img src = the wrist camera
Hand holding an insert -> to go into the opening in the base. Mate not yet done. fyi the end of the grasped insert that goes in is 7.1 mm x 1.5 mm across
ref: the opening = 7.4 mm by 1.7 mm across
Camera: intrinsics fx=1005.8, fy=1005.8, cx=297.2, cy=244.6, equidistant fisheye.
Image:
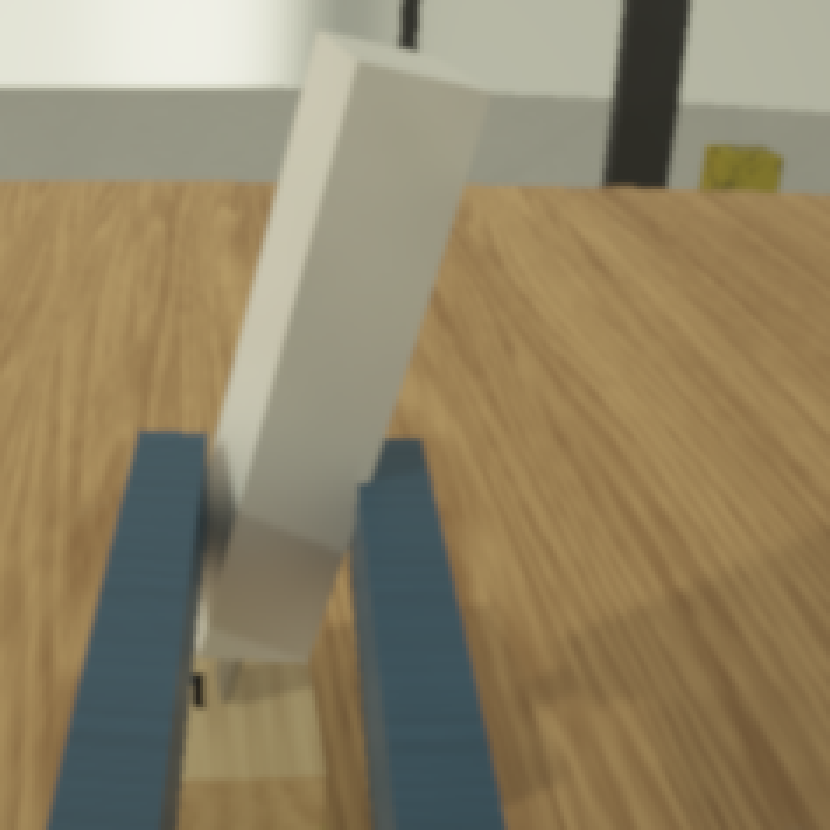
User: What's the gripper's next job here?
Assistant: Tilt the insert's rear end 11.9° left, pivoting on its lower end. Twist it 5.8° clockwise, as seen from its rear end. Shift the insert 3.3 mm left. Then guide it straight in.
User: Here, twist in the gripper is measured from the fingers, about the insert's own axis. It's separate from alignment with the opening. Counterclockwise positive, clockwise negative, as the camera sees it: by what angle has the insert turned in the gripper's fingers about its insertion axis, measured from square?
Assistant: 10.9°
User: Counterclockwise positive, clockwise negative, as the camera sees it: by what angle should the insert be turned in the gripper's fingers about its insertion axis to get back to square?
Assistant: -10.9°
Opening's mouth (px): (199, 690)
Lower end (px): (222, 686)
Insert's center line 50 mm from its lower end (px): (310, 382)
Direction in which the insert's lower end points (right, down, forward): [-0.24, 0.92, 0.32]
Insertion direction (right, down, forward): [-0.04, 0.93, 0.35]
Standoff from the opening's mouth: 1.0 mm
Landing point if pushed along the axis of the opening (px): (222, 690)
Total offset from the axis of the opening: 3.3 mm
